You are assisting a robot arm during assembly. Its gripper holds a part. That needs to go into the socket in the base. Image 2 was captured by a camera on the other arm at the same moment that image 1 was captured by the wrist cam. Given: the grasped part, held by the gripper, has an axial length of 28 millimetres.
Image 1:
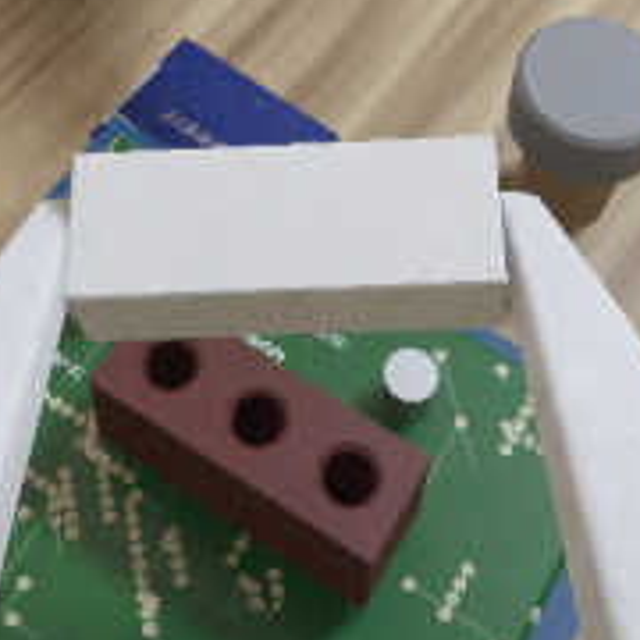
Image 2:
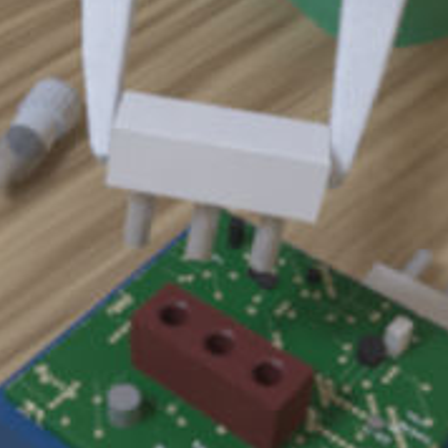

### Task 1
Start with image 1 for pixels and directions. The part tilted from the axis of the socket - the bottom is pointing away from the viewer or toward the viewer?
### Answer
away
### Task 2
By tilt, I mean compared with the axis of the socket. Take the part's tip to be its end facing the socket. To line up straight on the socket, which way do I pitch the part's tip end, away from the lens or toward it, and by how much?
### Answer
Toward the lens, 9°
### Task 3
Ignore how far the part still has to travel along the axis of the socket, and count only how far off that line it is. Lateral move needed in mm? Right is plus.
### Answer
-5.1 mm
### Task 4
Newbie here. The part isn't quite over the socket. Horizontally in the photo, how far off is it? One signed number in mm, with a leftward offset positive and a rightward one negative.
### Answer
-5.1 mm
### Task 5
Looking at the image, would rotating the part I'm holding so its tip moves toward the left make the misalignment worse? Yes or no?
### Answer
No
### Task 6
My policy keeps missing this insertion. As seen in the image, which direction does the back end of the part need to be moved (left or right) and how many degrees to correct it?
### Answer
Right, 6 degrees
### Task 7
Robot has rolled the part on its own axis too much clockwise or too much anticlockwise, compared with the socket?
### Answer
anticlockwise
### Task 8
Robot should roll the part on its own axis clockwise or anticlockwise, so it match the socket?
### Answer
clockwise
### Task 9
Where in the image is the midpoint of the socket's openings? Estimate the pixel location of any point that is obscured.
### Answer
(257, 417)
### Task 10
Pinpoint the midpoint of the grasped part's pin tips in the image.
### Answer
(308, 314)
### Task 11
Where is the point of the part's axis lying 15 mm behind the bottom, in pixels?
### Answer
(294, 265)
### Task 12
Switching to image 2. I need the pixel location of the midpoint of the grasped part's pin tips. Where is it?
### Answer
(198, 252)
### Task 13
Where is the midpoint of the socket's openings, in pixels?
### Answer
(219, 341)
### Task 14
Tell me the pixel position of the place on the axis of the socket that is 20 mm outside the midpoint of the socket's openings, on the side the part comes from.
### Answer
(224, 274)
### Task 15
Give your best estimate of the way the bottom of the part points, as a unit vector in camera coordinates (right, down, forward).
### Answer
[-0.09, 0.80, 0.59]
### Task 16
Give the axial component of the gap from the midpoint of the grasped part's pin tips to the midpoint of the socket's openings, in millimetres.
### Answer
25.4
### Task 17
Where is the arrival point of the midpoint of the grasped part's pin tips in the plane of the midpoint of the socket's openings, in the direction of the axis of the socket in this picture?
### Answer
(194, 339)
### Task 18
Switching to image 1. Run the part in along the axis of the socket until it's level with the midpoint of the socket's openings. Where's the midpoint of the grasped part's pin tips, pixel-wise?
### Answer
(302, 416)
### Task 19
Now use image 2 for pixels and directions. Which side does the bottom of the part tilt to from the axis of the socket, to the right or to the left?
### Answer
left
